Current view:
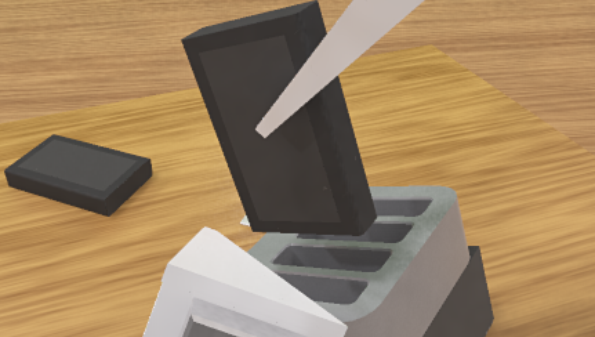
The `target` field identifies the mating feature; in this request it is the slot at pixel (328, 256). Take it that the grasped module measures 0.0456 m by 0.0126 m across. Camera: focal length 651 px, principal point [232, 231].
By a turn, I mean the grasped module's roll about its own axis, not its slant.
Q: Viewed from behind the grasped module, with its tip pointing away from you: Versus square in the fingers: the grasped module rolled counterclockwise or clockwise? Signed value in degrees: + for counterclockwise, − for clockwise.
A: -17
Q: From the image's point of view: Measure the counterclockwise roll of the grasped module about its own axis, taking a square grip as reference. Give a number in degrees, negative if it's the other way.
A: -17
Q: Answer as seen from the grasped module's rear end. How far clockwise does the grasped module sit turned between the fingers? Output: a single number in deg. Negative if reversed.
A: 17
